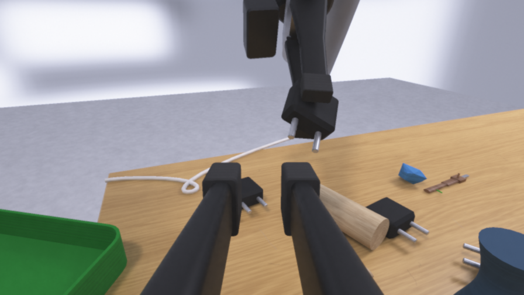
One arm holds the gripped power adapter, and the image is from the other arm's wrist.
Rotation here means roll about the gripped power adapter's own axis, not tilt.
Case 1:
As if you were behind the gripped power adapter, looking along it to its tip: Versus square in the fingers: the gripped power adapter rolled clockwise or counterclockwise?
Counterclockwise

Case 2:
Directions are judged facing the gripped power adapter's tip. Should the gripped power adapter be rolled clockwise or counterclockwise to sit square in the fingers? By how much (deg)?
25° counterclockwise

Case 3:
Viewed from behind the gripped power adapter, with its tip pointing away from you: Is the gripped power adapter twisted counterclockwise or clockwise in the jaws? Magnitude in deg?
25° counterclockwise

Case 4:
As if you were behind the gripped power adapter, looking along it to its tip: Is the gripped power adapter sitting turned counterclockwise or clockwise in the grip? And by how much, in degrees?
25° counterclockwise
